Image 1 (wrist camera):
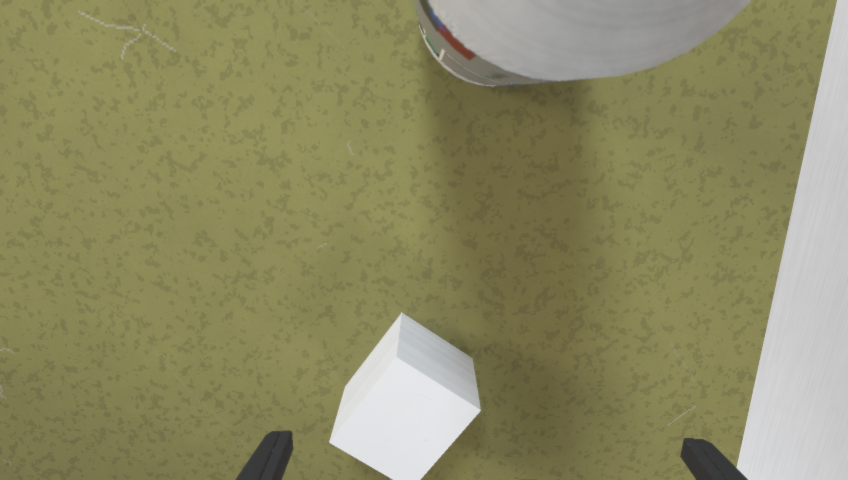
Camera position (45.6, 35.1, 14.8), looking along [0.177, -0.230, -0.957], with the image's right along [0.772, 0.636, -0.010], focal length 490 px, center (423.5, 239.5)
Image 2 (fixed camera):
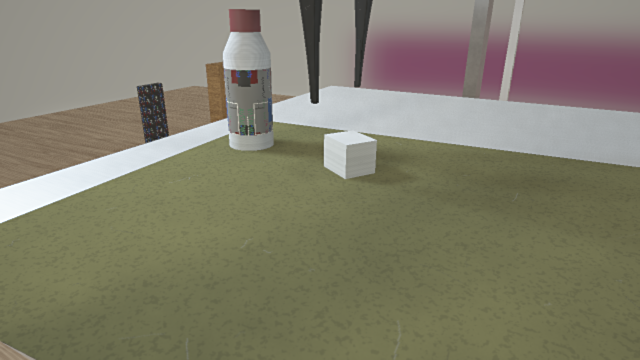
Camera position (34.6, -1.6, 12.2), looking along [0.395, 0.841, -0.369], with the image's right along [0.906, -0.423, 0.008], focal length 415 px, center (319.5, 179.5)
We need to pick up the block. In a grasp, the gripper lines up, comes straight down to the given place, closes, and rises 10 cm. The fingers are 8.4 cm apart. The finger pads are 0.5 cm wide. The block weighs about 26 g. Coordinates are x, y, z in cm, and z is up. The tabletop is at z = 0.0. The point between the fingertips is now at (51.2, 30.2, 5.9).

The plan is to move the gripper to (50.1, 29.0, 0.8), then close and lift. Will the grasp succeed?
No
